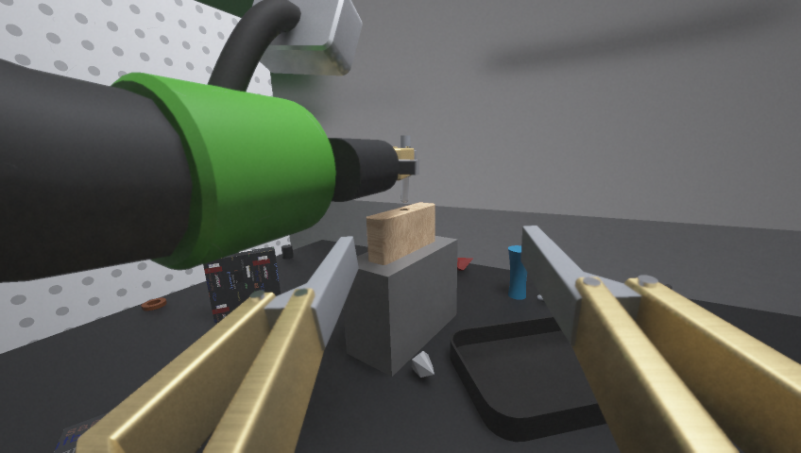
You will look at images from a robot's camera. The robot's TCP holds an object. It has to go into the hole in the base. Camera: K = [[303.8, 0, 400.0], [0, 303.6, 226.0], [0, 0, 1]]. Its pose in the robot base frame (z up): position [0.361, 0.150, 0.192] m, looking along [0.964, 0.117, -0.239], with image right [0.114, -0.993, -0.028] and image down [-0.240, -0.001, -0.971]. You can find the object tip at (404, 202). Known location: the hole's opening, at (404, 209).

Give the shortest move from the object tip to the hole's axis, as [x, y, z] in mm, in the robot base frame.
[-0.7, 0.3, 0.0]
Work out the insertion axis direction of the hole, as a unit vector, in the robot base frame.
[0.00, 0.00, -1.00]
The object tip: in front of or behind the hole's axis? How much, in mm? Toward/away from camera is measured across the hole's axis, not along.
Can't tell exactly from this view: somewhere between 13.0 mm in front and 10.0 mm behind. I'd look again from closer, or from another side.
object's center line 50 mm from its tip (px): (405, 153)
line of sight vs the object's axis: 80°
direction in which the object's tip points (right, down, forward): [-0.01, 0.97, 0.25]
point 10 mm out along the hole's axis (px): (404, 200)
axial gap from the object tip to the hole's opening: 7.1 mm
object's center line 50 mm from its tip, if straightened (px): (403, 153)
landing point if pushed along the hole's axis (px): (404, 209)
